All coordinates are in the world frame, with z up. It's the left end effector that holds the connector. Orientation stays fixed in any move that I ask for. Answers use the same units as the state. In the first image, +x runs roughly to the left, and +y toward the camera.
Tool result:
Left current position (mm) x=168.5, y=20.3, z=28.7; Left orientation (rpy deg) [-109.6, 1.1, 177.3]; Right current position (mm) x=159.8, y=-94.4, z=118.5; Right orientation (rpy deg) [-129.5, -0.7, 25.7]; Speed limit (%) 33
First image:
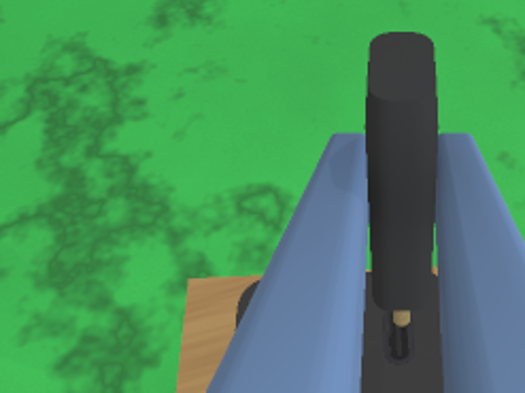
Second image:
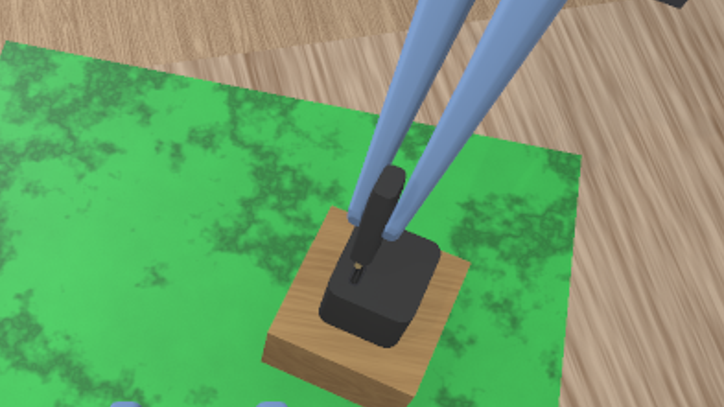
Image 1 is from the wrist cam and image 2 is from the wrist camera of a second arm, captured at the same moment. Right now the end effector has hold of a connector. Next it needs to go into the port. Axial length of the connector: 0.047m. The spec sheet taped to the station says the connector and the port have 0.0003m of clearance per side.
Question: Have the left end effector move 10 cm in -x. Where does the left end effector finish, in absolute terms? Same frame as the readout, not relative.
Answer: x=68.5, y=20.3, z=28.7
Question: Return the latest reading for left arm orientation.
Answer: [-109.6, 1.1, 177.3]
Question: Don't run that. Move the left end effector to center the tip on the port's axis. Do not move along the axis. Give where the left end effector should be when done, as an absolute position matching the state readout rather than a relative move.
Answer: x=169.2, y=20.3, z=28.7
